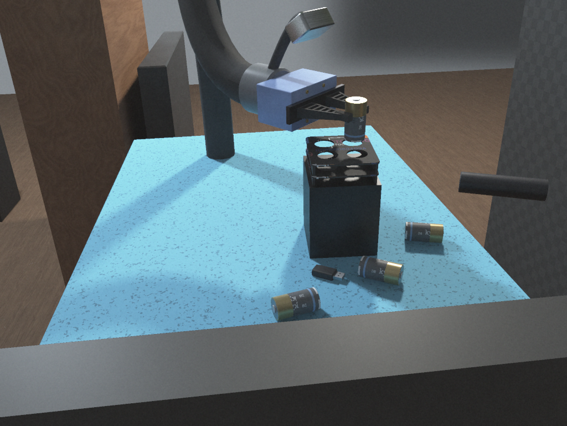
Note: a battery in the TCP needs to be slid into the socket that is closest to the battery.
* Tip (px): (354, 138)
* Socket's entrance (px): (357, 153)
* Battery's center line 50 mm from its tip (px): (356, 99)
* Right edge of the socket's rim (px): (367, 154)
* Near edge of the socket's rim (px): (356, 158)
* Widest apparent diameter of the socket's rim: 21 px
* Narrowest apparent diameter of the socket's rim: 9 px
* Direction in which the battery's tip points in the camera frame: [0.02, 0.86, 0.51]
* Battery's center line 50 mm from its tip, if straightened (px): (356, 99)
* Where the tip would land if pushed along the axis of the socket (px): (353, 152)
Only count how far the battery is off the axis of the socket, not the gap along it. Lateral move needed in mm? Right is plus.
4.4 mm
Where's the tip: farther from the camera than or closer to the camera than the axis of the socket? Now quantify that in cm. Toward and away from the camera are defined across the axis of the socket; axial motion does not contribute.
Can't tell exactly from this view: probably between 0.10 cm farther and 1.50 cm farther. A closer look or another angle would help.
